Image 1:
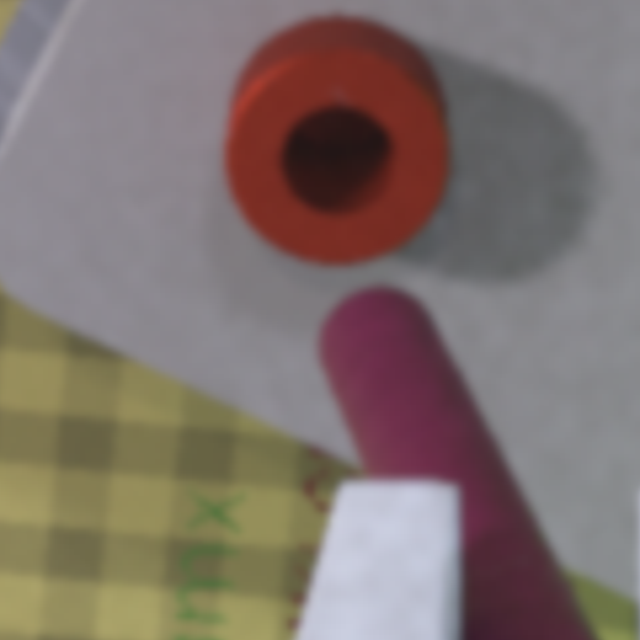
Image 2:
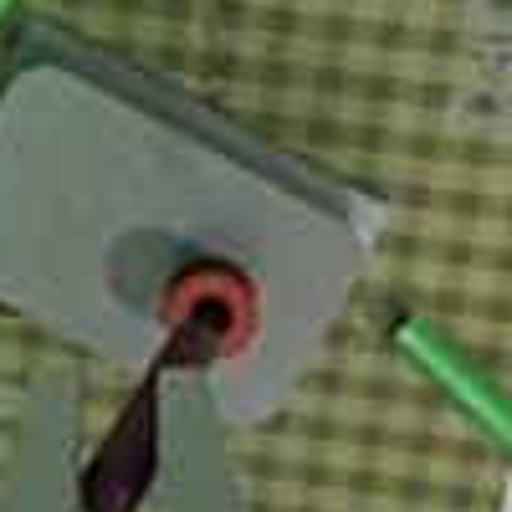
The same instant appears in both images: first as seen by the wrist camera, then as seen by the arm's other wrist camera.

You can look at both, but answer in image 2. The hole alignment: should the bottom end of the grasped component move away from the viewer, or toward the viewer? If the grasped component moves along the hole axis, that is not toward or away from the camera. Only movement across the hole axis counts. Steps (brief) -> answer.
Image 2: tip at [195, 341], hole at [210, 317]
Image 1: tip at [375, 337], hole at [338, 160]
Let g be the gap along the axis, d the offset away from image 2's camera, and s the offset to the right in image 2
s ≈ -2.3 mm
In image 2 it looks 3.6 mm out along the axis: 0.33 g + 0.94 d + 0.01 s = 3.6
In image 1 it looks 11.0 mm out along the axis: 0.29 g - 0.96 d + 0.01 s = 11.0
Solving: g = 23.5 mm, d = -4.4 mm
Answer: Away

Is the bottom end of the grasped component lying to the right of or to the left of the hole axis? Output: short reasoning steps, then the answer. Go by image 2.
Tip at [195, 341], hole at [210, 317]
Gap along the axis ≈ 23.4 mm
Pushed straight in, it lands at [197, 292]
Its miss has a component of 14.0 px to the left
Scale that way ≈ 6.02 px/mm
Offset = 14.0 / 6.02 = 2.3 mm
Answer: Left

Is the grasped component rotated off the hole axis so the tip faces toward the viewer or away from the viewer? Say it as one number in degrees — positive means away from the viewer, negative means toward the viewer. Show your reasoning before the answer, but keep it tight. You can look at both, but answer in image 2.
Tip at [195, 341]
50 mm back along its center line: [116, 478]
If it were straight, that would be at [188, 496]
The difference has a component of 12.0 px toward the viewer
At about 8.18 px/mm, that's 12.0 / 8.18 = 1.5 mm
Its tail end leans asin(1.5 / 50) = 2° that way, so its tip points away from the viewer
Answer: +2

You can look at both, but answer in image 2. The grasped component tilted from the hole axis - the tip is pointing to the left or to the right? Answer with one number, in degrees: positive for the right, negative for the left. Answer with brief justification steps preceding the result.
Tip at [195, 341]
50 mm back along its center line: [116, 478]
If it were straight, that would be at [188, 496]
The difference has a component of 72.4 px to the left
At about 8.86 px/mm, that's 72.4 / 8.86 = 8.2 mm
Its tail end leans asin(8.2 / 50) = 9° that way, so its tip points to the right
Answer: +9
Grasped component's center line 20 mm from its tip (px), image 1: [436, 469]
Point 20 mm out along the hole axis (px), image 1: [337, 254]
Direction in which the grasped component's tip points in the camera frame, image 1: [-0.21, -0.26, 0.94]
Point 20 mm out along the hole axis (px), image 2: [210, 360]
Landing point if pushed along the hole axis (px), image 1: [372, 219]
